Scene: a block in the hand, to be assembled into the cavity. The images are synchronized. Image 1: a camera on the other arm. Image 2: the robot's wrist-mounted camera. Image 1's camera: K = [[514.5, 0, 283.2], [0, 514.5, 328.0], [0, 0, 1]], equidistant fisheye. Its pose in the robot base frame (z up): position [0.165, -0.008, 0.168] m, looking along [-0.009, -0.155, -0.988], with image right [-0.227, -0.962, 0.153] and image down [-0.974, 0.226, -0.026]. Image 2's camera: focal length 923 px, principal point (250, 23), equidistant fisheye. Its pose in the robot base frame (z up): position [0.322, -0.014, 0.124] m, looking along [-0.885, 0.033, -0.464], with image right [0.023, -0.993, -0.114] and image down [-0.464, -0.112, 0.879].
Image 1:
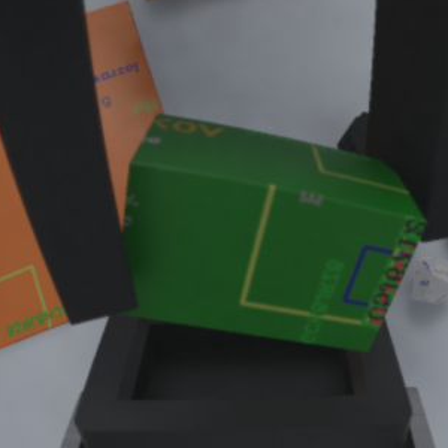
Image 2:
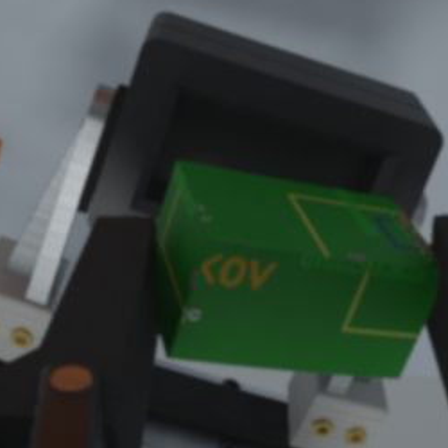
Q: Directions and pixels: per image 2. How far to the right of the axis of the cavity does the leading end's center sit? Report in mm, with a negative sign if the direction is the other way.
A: 0
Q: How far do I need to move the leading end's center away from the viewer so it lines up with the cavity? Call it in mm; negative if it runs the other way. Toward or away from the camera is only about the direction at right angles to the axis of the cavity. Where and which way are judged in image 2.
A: -3
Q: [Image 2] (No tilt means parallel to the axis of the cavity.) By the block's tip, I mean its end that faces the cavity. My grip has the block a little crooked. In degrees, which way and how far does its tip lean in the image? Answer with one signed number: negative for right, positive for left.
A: 13°
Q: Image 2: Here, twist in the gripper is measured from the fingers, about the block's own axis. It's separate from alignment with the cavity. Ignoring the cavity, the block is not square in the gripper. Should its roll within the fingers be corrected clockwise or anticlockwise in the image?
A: Anticlockwise
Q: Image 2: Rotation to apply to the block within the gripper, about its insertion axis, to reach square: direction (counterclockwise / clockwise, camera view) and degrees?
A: counterclockwise, 18°
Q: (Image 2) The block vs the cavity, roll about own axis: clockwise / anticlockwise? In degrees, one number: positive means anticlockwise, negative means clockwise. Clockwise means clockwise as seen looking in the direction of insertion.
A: 1
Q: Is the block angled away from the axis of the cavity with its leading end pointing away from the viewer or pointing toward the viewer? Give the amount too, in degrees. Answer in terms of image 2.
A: 7 deg toward
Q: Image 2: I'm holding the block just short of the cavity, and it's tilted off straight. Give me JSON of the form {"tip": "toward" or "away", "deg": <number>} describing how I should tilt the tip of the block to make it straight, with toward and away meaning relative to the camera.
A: {"tip": "away", "deg": 7}
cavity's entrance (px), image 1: (242, 348)
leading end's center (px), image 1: (245, 293)
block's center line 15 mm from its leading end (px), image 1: (266, 214)
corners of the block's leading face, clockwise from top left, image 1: (139, 241), (346, 277), (367, 353), (116, 315)
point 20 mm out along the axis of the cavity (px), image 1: (235, 256)
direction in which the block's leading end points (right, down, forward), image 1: [-0.25, 0.75, 0.61]
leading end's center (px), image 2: (269, 234)
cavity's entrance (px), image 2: (264, 183)
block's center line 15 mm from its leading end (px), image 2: (295, 283)
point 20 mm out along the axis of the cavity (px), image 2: (268, 230)
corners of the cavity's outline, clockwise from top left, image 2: (178, 95), (386, 161), (344, 263), (142, 203)
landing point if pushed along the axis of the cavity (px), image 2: (266, 200)
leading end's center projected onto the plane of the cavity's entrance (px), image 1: (249, 359)
